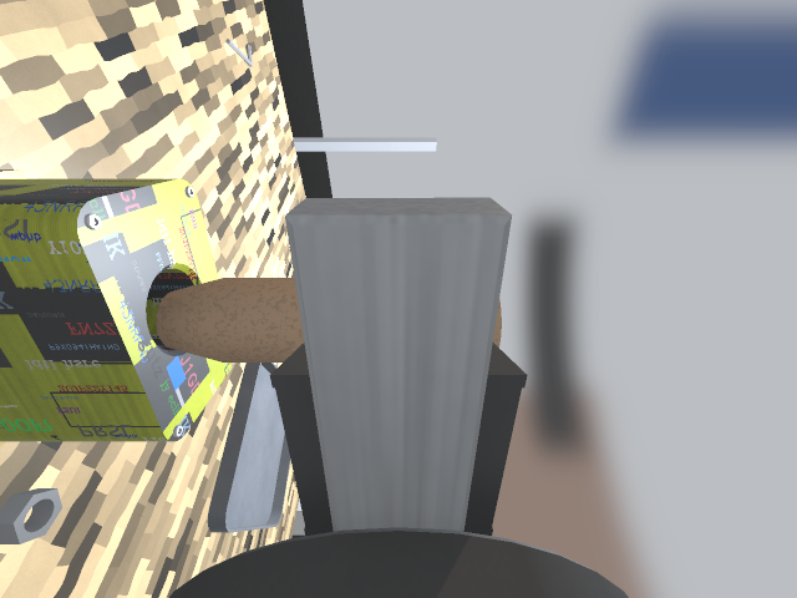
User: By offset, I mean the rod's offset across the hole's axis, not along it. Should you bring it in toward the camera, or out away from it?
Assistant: Out away from it
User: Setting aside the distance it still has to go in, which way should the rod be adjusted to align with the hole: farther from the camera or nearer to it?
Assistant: Farther
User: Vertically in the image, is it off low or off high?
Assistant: Low
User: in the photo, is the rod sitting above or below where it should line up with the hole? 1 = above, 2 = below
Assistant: 2
